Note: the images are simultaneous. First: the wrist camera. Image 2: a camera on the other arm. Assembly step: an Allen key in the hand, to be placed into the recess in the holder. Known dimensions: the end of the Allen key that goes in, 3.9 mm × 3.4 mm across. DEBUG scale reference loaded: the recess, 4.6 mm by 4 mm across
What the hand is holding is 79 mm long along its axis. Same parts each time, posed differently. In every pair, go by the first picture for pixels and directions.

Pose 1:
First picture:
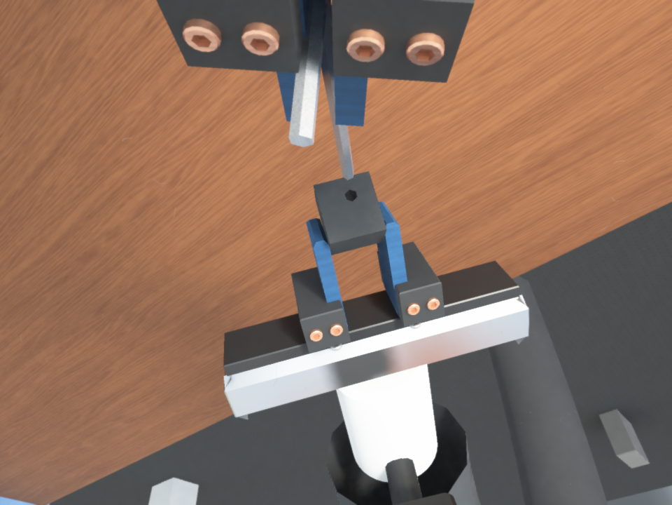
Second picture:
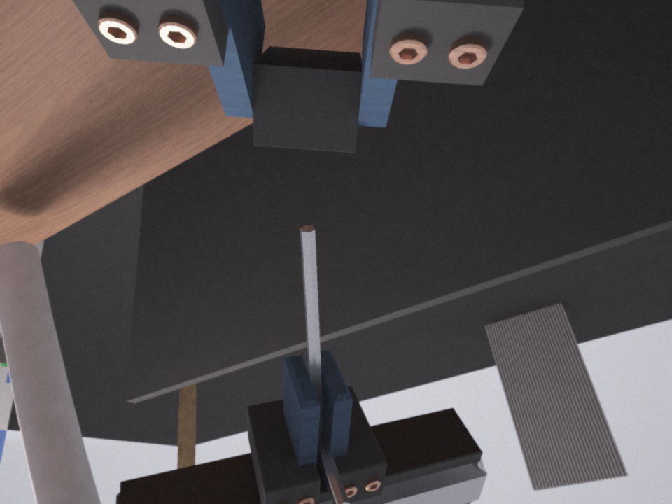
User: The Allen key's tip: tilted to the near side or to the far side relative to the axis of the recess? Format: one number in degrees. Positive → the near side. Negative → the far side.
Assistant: -1
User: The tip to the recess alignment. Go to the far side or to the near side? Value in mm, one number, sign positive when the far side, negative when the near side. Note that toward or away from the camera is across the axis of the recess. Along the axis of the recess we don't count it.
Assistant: 3.2

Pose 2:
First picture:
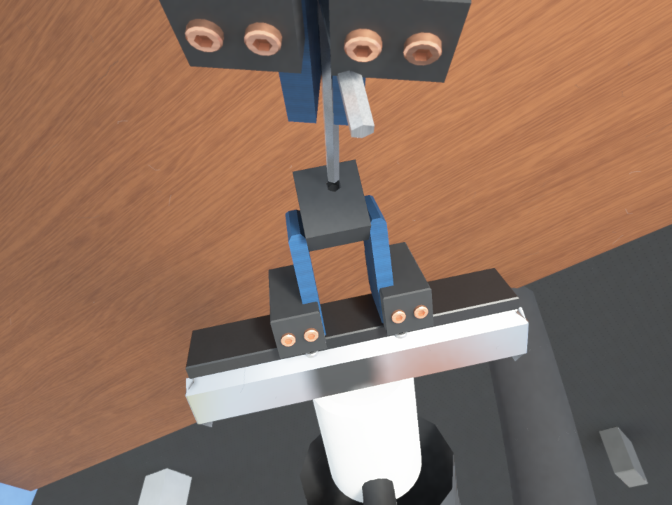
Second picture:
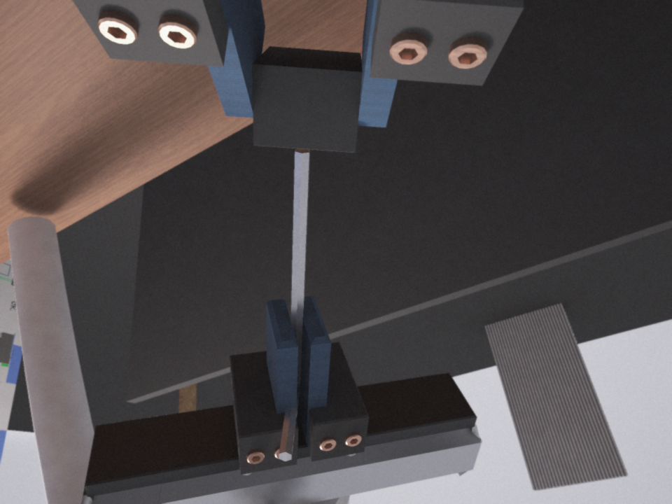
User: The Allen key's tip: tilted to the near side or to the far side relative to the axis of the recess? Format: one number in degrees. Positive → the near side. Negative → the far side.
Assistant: 0
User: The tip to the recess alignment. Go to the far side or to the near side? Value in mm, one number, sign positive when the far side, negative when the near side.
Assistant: -0.1

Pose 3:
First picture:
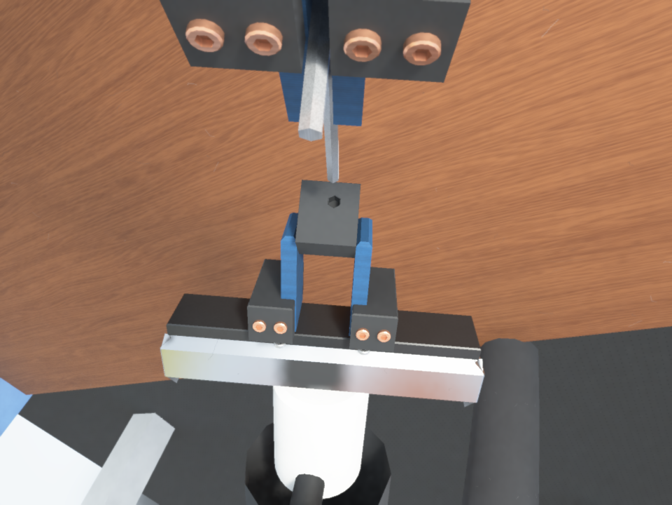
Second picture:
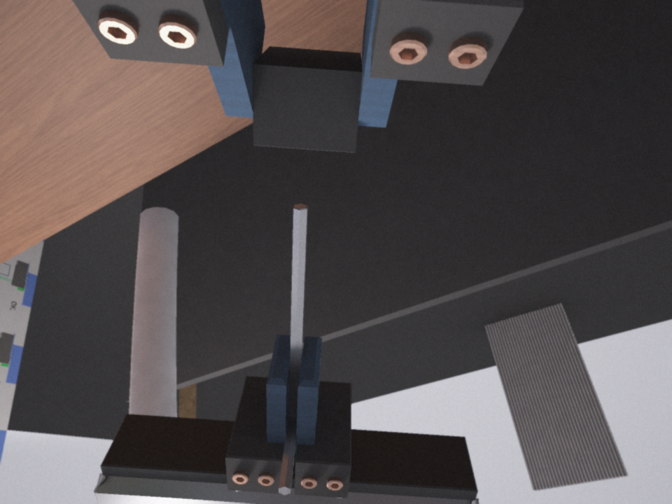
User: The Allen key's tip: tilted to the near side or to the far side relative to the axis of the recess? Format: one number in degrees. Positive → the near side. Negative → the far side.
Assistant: 0
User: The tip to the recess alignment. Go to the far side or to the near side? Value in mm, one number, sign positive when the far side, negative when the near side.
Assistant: 0.0

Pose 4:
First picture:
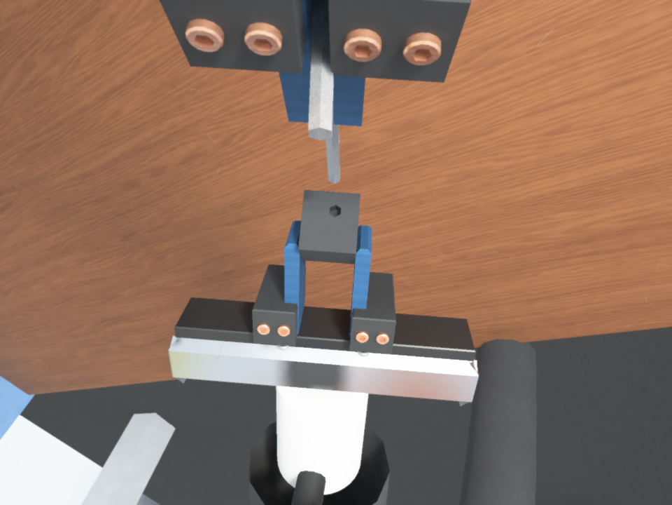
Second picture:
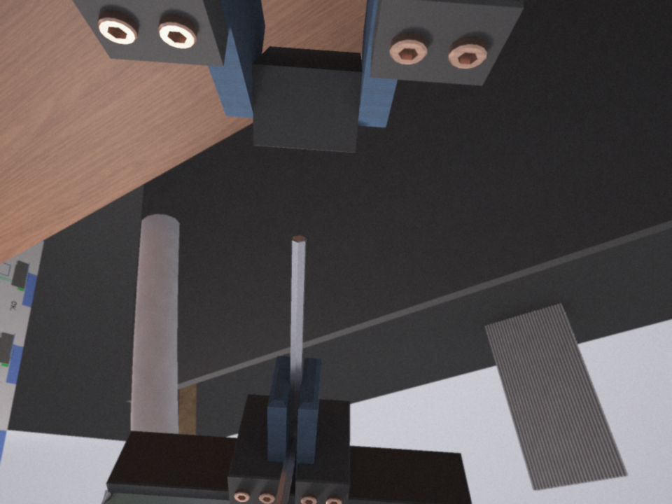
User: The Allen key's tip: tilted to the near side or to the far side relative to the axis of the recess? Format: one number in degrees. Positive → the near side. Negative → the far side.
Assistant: 0
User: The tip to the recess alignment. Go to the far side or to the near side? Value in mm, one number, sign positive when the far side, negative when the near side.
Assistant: 0.2
